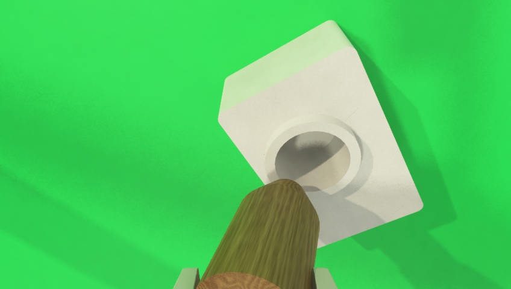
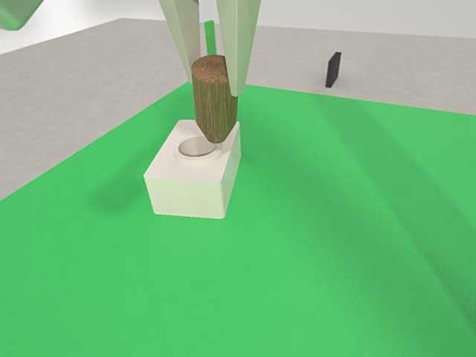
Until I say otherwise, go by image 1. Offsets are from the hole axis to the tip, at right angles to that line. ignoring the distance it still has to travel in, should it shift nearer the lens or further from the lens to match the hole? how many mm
nearer the lens, 8.9 mm
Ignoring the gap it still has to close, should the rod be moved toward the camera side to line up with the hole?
Yes
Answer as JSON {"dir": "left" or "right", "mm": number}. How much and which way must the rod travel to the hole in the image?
{"dir": "right", "mm": 12.9}
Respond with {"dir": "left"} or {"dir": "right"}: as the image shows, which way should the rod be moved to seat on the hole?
{"dir": "right"}
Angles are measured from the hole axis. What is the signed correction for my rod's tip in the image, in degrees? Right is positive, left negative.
-12°
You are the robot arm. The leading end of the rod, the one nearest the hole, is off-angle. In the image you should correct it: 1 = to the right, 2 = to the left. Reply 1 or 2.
2
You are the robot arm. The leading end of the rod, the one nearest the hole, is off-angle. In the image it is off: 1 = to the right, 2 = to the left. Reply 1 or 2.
1
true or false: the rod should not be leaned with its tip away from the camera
true
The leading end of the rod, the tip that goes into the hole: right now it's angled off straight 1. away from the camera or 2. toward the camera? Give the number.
1
